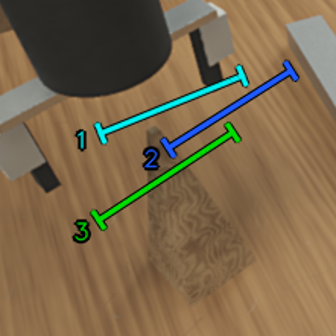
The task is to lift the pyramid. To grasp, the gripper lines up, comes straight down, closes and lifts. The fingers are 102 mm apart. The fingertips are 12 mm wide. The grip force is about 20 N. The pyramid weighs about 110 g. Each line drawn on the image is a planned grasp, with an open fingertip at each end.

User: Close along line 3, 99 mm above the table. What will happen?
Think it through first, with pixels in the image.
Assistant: Open fingertips: (98, 220) and (232, 132)
Way in: clear.
The fingers overlap it by 39 mm from their tips.
Width at the pads: 20 mm
Once gripped, the pads press on it about 10° from head-on.
Weight: about 110 g
Center of mass: (191, 229), 0 mm horizontally from the middle of where it's gripped
The pads can hold that.
Answer: It's held firmly, and lifts cleanly.
